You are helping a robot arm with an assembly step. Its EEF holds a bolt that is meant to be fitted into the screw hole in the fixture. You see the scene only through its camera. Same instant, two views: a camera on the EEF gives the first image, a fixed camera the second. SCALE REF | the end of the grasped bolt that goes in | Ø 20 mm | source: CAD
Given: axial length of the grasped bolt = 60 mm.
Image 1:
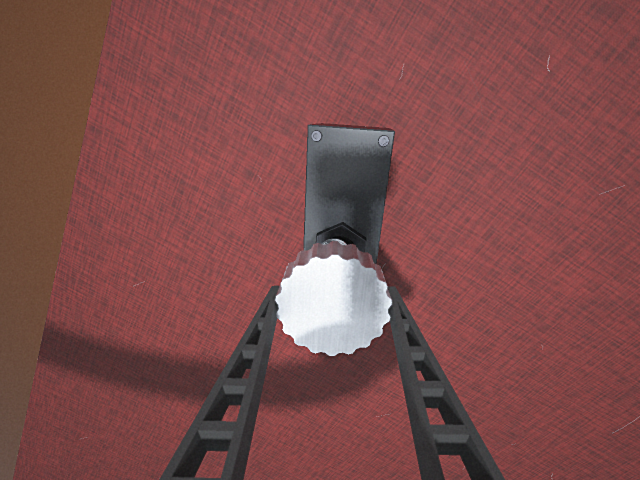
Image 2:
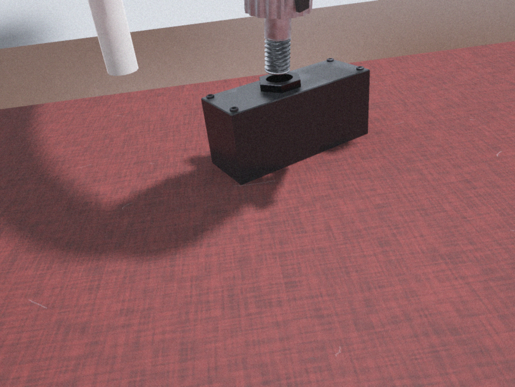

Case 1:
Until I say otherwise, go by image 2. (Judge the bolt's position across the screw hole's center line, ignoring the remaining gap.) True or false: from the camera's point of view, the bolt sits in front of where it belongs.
False

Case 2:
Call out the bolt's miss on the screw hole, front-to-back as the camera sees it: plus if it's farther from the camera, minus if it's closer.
+3.3 mm

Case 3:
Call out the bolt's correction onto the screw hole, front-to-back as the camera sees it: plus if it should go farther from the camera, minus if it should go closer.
-3.3 mm

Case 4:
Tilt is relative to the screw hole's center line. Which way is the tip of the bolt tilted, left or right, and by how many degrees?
Left, 5 degrees

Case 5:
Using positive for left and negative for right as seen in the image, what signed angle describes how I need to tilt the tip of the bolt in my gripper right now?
-5°

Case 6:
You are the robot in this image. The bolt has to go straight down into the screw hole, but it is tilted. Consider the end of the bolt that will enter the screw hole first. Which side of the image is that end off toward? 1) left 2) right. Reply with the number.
1

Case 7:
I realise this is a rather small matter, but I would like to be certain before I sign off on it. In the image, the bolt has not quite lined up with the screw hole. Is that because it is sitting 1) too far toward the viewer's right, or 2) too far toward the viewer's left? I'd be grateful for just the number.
2

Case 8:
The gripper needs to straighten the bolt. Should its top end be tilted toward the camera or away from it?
away

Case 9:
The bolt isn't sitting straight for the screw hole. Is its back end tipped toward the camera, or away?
Toward

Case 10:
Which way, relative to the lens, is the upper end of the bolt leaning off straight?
Toward the lens
